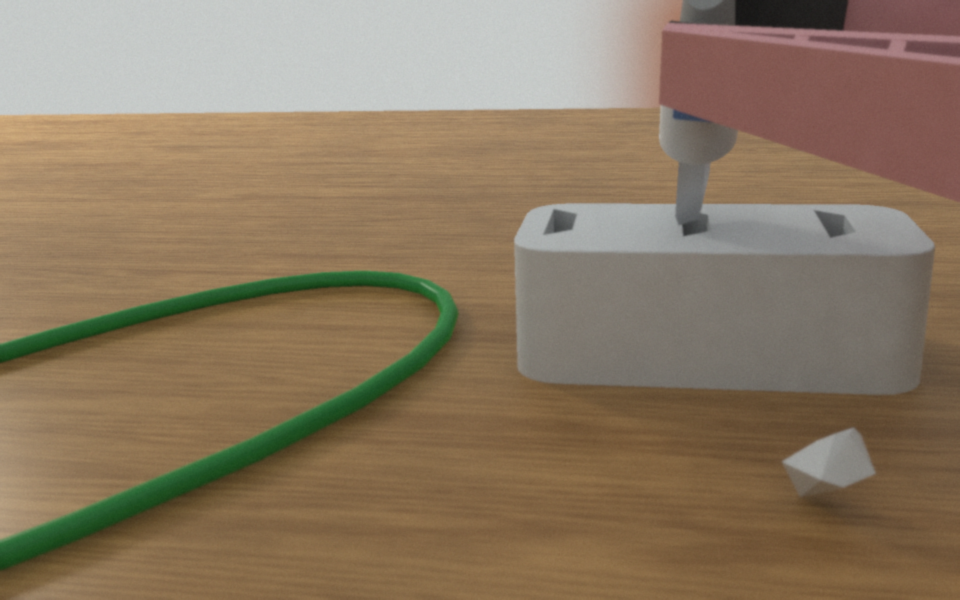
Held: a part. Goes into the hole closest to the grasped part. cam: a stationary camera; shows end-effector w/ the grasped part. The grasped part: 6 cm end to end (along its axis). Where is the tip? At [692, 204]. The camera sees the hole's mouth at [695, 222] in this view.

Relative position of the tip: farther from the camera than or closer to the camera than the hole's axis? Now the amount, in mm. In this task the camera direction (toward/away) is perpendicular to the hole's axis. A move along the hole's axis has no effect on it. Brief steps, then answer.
Tip at [692, 204], hole at [695, 222]
Gap along the axis ≈ 3.9 mm
Pushed straight in, it lands at [692, 218]
Its miss has a component of 3.5 px farther from the camera
Scale that way ≈ 0.96 px/mm
Offset = 3.5 / 0.96 = 3.6 mm
=> Farther, 3.6 mm
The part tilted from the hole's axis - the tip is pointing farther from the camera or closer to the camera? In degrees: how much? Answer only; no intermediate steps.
Farther, 21 degrees
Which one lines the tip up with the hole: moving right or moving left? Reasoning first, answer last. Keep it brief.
Tip at [692, 204], hole at [695, 222]
Gap along the axis ≈ 3.9 mm
Pushed straight in, it lands at [692, 218]
Its miss has a component of 3.3 px left
Scale that way ≈ 3.94 px/mm
Offset = 3.3 / 3.94 = 0.8 mm
=> Right
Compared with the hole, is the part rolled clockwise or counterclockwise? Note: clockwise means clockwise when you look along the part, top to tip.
Clockwise
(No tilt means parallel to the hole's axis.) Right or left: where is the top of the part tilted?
right
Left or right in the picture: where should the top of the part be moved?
Left
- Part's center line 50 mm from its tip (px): [706, 23]
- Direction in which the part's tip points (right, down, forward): [0.07, 0.76, 0.64]
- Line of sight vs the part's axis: 55 degrees
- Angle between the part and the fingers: 90 degrees
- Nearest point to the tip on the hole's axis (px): [696, 207]
